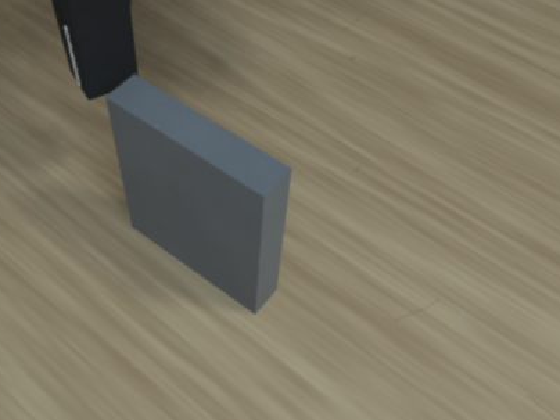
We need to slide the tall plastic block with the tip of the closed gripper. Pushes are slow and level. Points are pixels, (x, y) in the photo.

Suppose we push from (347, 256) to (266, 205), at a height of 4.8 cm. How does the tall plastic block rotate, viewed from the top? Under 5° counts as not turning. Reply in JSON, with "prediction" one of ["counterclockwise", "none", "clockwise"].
{"prediction": "none"}
